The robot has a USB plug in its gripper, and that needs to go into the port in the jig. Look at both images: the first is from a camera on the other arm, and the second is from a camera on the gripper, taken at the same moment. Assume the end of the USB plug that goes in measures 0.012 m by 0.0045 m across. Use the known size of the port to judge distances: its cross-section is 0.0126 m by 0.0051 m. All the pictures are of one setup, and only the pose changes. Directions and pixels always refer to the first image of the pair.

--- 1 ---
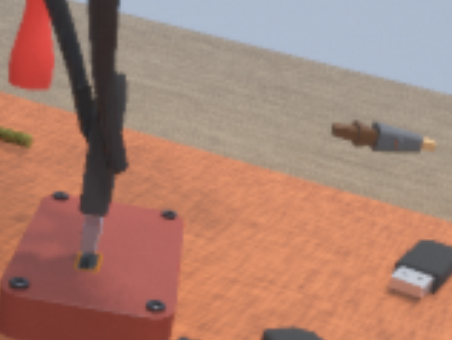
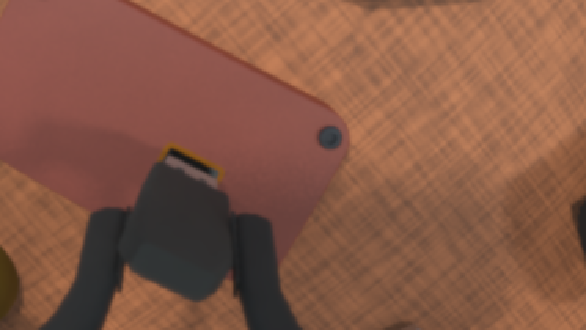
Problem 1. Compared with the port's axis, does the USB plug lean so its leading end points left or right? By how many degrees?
0°

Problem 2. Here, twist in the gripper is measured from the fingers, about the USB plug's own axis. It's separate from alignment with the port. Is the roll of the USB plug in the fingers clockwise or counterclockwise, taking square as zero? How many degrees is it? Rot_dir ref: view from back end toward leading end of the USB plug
clockwise, 25°

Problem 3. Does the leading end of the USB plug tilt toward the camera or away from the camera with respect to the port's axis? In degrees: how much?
0°
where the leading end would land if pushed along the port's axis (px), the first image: [87, 261]
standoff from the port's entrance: 4.9 mm

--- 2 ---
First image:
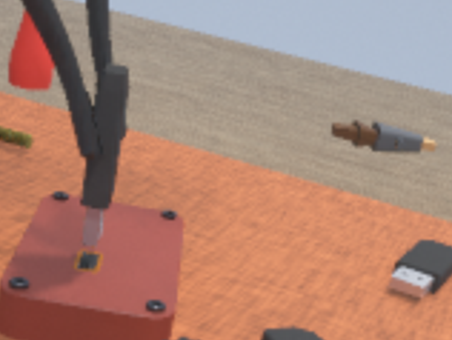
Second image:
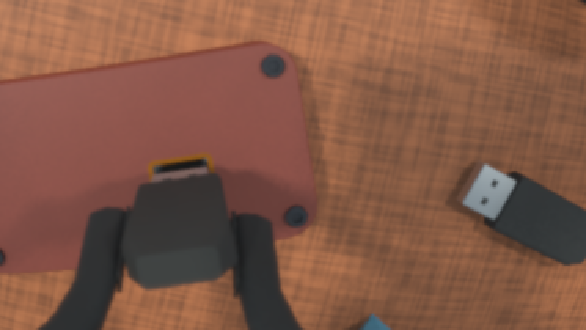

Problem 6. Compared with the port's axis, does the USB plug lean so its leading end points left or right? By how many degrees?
0°

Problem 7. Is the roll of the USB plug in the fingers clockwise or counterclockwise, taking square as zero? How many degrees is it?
counterclockwise, 12°

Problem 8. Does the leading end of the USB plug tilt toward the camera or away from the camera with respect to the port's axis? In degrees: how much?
0°
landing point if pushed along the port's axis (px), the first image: [88, 261]
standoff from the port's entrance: 7.1 mm

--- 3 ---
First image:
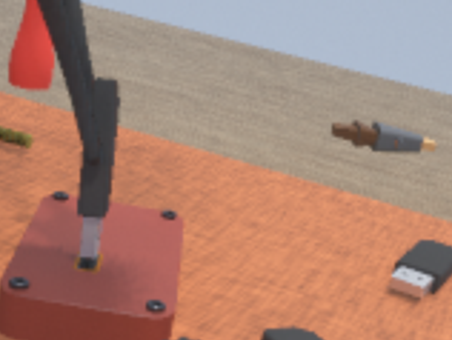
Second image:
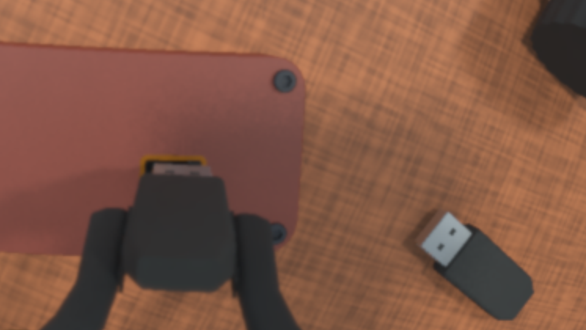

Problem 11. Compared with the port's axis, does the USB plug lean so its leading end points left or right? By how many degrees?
right, 3°

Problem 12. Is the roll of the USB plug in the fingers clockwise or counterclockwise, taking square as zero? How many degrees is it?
0°

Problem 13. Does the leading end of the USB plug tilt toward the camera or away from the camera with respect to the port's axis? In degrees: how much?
toward, 9°
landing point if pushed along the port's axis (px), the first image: [87, 263]
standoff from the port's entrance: 3.0 mm

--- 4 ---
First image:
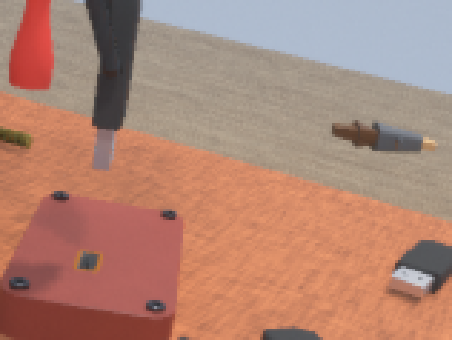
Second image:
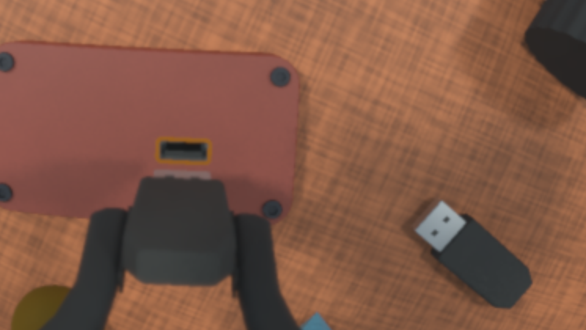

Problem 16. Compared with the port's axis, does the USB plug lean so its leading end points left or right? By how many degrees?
0°

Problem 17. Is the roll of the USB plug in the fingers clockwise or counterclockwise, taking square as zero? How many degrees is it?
0°

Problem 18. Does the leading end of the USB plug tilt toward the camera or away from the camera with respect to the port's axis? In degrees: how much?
0°
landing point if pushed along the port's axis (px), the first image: [88, 261]
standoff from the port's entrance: 29.4 mm

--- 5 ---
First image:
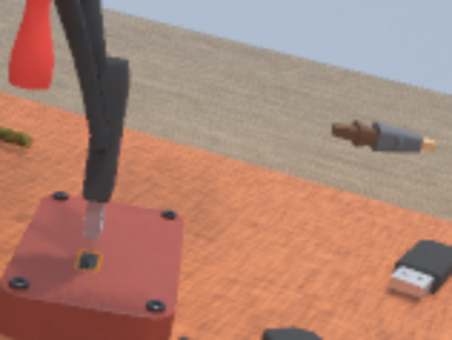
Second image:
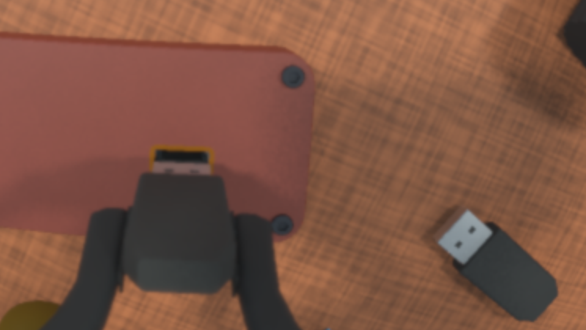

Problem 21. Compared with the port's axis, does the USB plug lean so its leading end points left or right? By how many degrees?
0°

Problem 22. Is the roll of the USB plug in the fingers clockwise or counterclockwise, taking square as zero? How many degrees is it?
0°

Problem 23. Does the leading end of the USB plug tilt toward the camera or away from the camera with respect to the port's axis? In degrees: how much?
0°
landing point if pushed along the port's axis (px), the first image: [88, 261]
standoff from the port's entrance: 8.9 mm

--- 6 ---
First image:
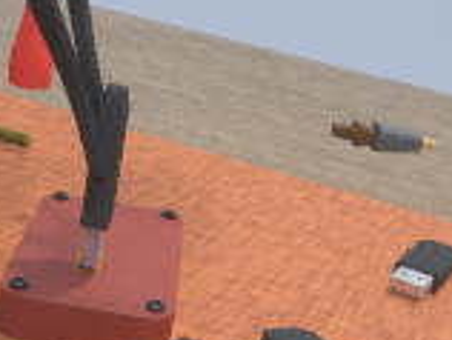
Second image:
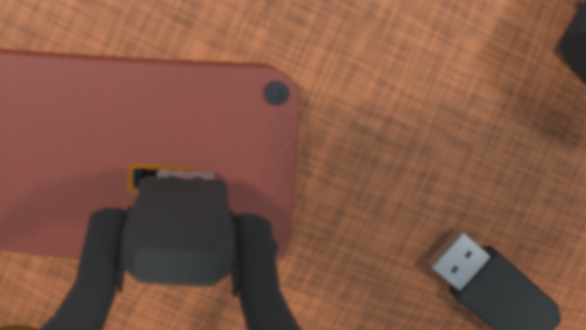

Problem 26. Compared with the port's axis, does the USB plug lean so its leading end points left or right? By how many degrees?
0°

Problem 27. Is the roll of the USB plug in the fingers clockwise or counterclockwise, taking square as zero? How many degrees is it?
0°

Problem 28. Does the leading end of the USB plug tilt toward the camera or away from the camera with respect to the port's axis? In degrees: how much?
toward, 1°
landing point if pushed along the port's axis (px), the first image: [89, 269]
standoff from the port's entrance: 2.8 mm
